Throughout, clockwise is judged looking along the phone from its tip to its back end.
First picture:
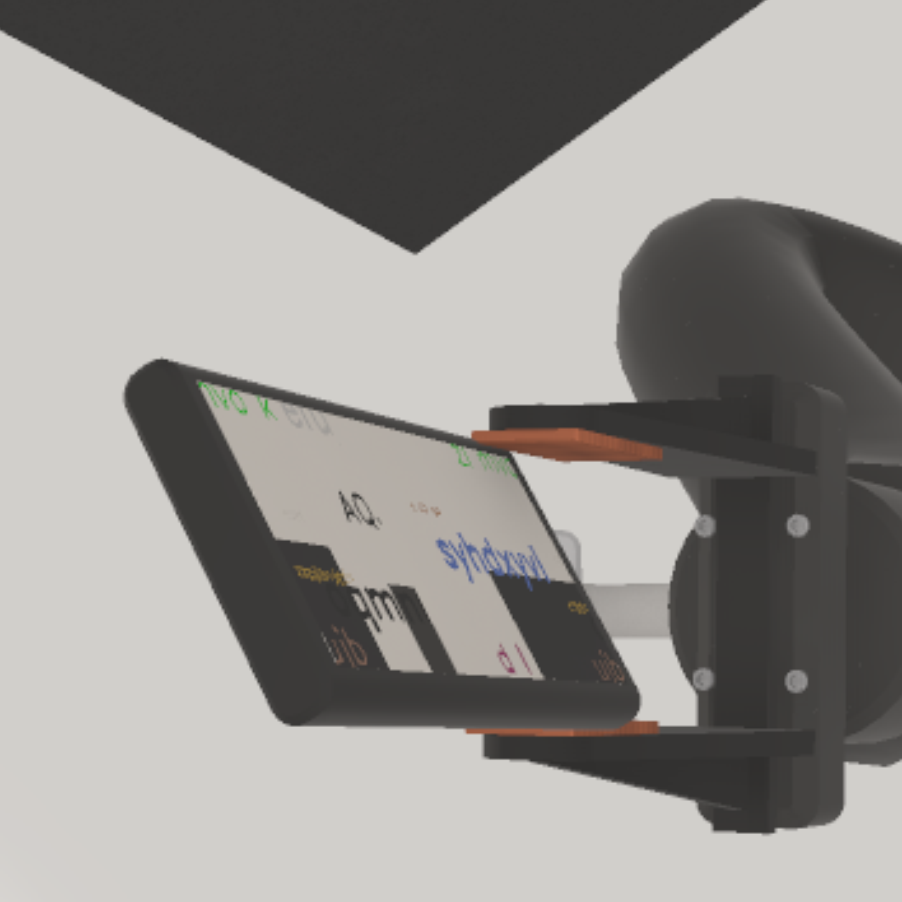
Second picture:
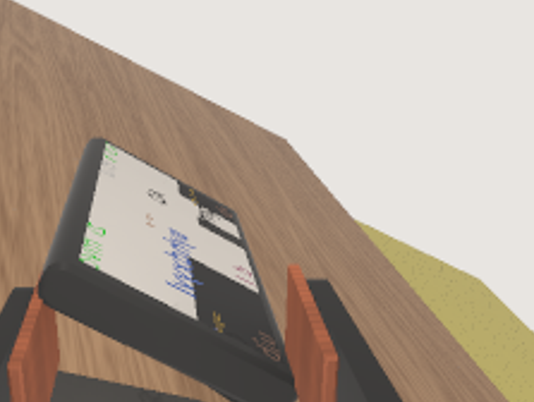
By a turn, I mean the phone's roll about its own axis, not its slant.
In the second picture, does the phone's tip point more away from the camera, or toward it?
away
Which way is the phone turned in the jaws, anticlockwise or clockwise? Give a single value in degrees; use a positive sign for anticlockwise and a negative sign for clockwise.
31
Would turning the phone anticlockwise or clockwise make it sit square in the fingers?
clockwise
